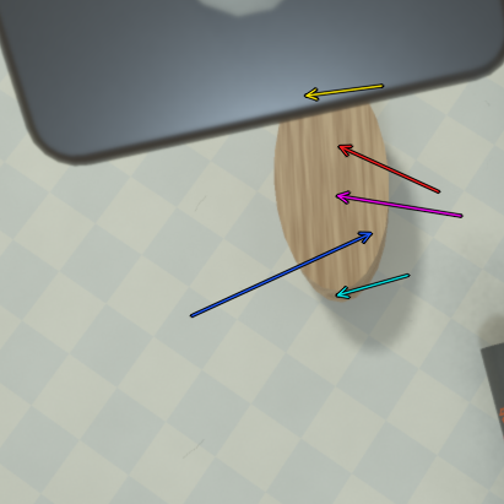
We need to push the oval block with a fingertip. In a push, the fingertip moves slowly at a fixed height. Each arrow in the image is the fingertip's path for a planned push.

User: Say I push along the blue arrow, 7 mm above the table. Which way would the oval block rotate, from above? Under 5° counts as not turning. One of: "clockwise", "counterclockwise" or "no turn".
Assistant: counterclockwise
